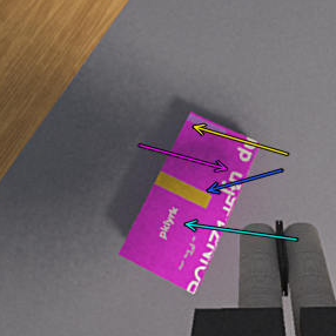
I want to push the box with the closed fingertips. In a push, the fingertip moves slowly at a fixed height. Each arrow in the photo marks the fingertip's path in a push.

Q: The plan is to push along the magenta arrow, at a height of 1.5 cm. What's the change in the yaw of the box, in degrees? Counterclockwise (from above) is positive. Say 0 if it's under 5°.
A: -51
